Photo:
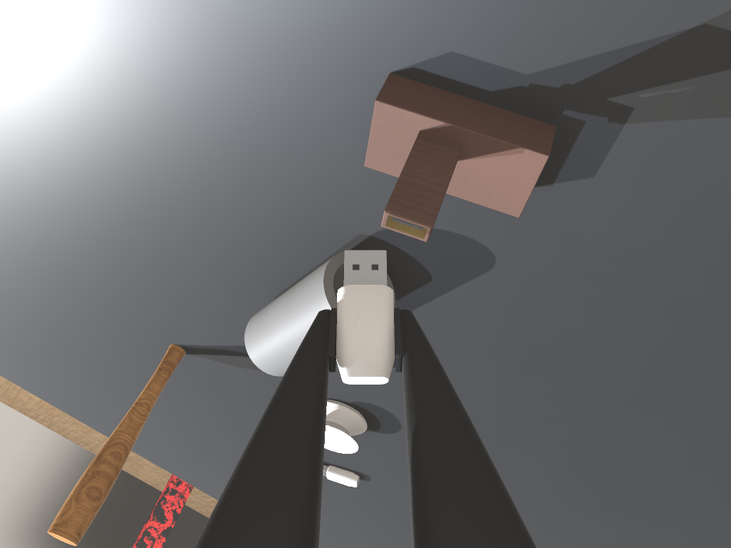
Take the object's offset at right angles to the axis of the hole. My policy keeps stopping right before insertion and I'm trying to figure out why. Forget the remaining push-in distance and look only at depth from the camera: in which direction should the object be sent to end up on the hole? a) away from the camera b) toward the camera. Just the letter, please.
b
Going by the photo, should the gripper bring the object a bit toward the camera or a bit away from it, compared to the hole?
A bit toward the camera, 2.0 mm.
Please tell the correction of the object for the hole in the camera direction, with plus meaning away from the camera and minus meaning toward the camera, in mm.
-2.0 mm
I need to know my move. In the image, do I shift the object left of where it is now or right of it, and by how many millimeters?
Right of it, 7.9 mm
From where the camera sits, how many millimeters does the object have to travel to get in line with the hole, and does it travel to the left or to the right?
7.9 mm, to the right
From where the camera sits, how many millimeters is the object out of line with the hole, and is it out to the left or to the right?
7.9 mm, to the left
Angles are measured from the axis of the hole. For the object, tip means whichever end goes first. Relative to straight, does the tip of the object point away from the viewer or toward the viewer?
toward
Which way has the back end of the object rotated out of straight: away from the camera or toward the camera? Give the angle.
Away from the camera, 7°
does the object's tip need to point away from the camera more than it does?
yes
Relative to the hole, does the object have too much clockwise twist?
No.
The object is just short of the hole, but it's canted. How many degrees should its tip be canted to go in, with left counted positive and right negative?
-21°
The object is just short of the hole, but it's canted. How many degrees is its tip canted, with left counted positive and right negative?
+21°
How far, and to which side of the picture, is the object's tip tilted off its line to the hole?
21° to the left
